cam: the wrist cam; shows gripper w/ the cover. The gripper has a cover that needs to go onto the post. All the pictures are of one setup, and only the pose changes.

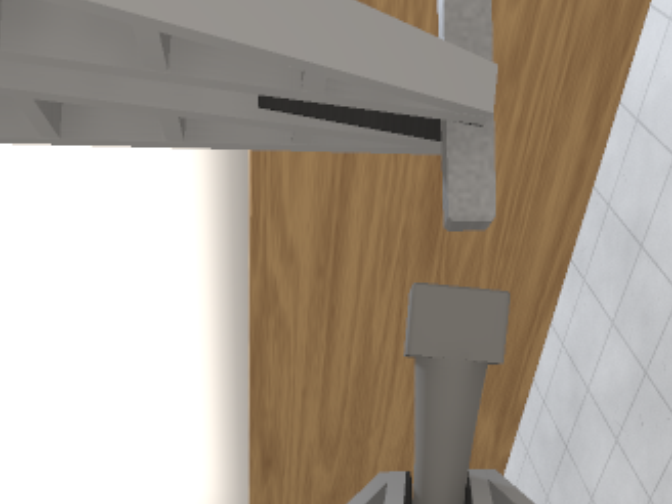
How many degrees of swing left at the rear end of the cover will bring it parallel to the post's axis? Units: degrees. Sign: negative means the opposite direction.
-7
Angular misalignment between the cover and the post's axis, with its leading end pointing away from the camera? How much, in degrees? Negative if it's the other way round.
-3
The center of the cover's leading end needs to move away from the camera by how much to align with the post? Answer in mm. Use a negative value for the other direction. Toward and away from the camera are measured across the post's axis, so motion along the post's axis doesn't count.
-2.6
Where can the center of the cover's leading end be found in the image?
(457, 291)
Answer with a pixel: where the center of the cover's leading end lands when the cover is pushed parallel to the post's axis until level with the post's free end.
(456, 231)

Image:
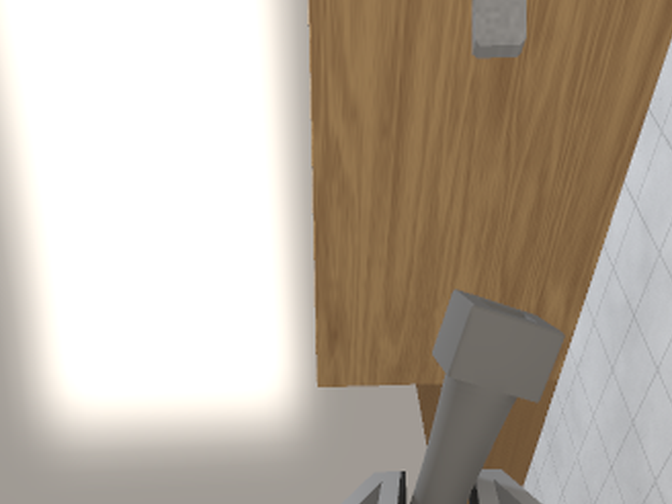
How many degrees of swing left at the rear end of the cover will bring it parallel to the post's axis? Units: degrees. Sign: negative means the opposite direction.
-21
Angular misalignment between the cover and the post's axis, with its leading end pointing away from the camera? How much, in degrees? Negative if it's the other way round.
-5
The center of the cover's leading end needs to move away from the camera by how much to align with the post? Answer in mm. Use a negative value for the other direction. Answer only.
2.7
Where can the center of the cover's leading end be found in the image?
(507, 310)
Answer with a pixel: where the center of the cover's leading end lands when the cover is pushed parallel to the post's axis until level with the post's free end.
(506, 44)

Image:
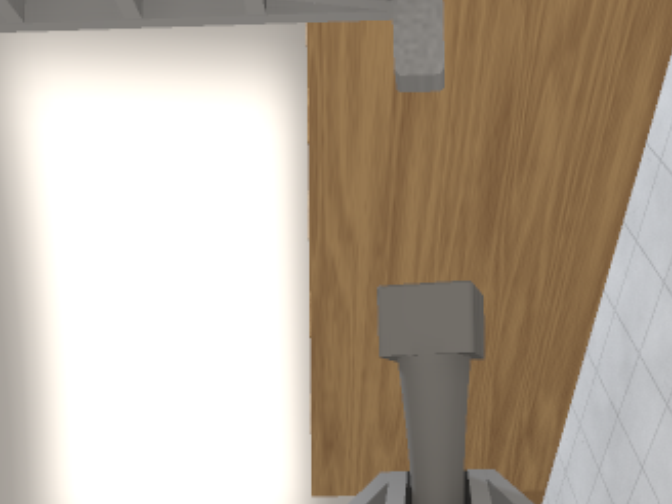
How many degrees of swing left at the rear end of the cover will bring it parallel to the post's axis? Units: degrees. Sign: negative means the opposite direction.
0
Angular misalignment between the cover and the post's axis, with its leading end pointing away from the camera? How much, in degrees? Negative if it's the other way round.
0
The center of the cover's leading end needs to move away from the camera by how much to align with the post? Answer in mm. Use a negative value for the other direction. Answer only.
-7.7
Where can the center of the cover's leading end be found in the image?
(432, 290)
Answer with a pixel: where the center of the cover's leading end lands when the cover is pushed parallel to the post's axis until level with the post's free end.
(427, 108)

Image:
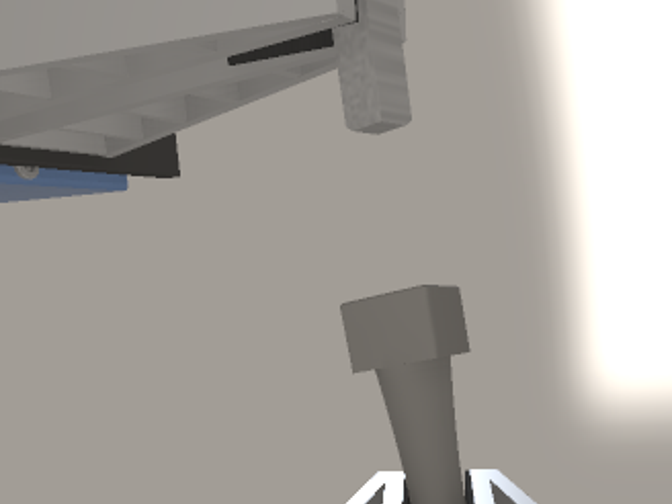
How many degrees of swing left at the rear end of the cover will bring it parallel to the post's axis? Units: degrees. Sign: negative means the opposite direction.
3
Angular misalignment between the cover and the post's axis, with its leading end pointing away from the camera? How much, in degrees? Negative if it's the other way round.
3
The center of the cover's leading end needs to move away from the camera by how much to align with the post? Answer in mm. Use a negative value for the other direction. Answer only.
0.1
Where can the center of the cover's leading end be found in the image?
(400, 294)
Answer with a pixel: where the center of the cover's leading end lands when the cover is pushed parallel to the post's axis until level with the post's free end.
(378, 128)

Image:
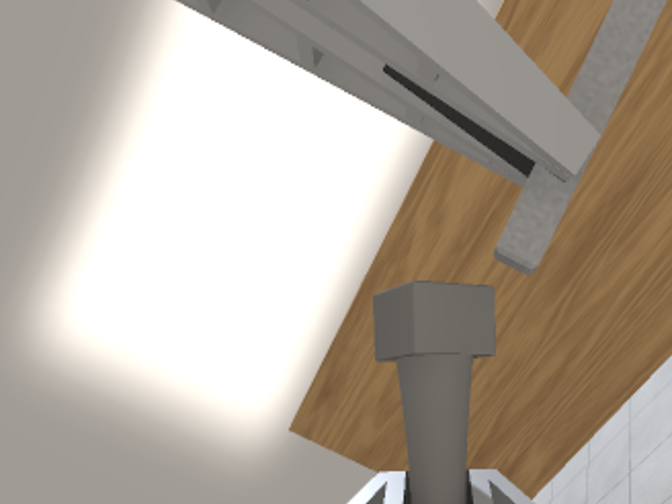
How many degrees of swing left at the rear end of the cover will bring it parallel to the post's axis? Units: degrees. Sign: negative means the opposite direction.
27
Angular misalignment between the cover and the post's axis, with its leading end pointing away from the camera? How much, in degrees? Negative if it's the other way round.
2
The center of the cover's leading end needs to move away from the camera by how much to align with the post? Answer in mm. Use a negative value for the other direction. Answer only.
-1.4
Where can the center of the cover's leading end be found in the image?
(432, 290)
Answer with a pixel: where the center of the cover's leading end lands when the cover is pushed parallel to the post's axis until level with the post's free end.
(456, 238)

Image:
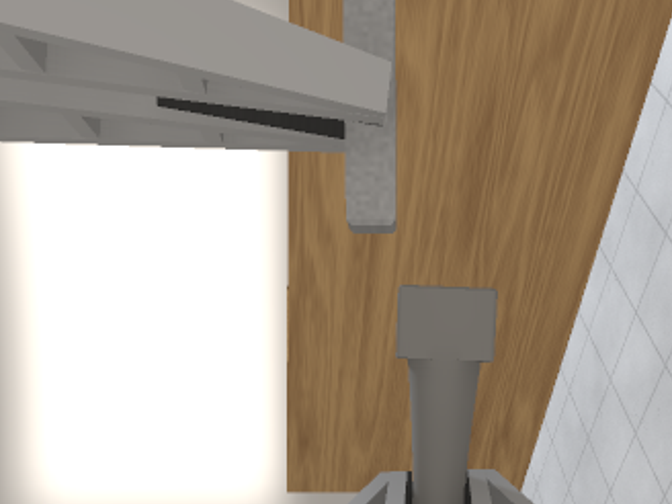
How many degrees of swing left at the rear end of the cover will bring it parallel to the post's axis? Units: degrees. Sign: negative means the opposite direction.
-2
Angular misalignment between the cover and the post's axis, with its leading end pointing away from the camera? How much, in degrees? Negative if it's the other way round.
-2
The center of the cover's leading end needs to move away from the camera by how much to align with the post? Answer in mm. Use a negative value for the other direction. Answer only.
-5.2
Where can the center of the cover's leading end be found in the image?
(447, 291)
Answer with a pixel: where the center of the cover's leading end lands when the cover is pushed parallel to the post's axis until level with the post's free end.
(447, 238)

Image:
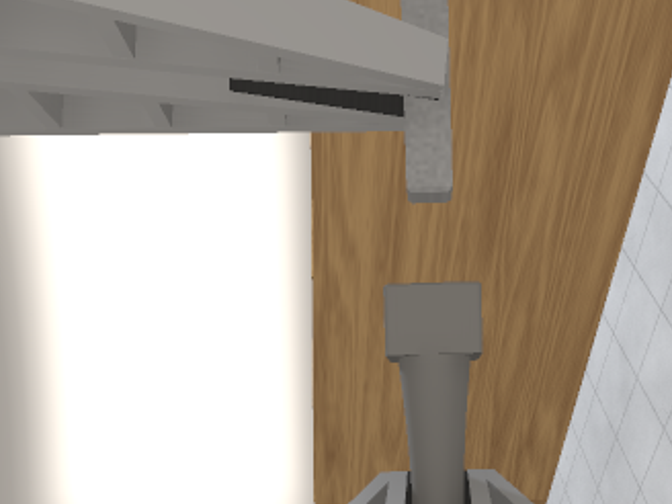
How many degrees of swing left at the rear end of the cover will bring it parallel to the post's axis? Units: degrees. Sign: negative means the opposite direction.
0
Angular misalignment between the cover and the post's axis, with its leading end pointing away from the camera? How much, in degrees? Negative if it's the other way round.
0
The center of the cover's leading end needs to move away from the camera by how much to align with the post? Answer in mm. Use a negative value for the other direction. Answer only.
0.0
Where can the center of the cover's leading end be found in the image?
(432, 290)
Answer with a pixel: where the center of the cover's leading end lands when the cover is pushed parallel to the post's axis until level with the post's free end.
(429, 197)

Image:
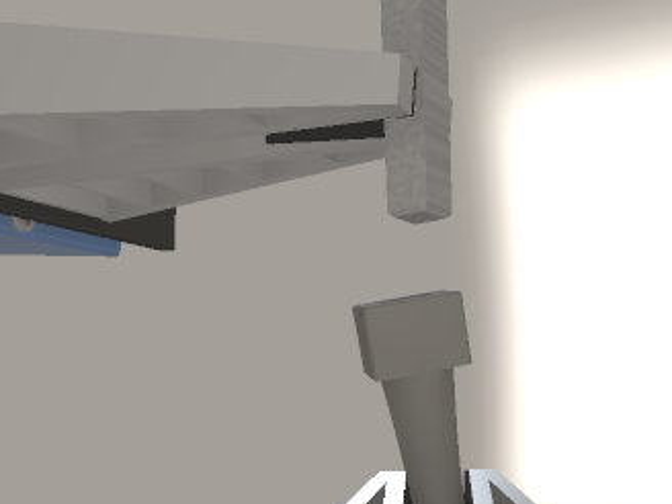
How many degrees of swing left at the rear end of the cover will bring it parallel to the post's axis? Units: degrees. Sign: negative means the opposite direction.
8
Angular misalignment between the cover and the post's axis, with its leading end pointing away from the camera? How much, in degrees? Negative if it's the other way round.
-11
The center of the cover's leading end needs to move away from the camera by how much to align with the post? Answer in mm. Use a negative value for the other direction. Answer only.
0.6
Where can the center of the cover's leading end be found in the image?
(404, 298)
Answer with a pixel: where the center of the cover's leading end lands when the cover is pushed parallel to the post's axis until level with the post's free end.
(401, 217)
